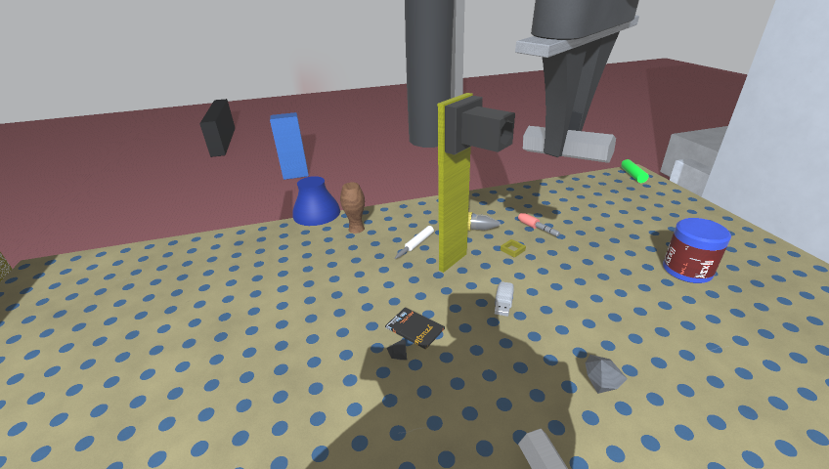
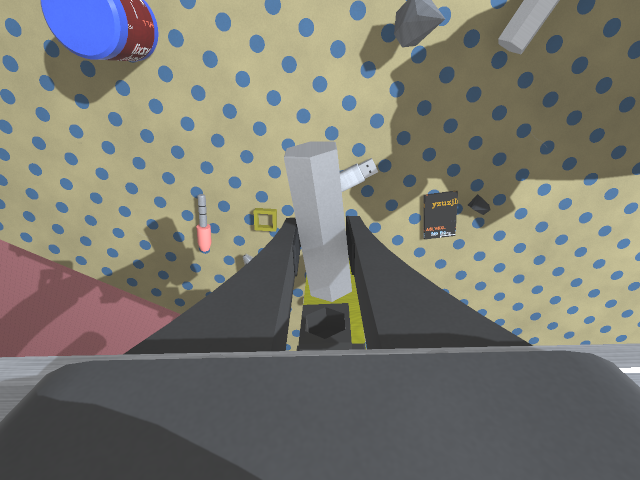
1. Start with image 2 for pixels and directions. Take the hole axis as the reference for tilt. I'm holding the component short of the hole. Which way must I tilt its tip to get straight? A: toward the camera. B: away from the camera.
A
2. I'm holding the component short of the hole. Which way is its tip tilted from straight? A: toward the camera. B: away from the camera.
B
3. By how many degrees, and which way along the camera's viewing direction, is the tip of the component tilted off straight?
3° away from the camera
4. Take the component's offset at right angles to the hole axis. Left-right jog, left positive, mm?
3.8 mm
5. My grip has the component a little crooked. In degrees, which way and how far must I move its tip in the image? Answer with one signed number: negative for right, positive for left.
3°
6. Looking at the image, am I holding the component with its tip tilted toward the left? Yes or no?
No
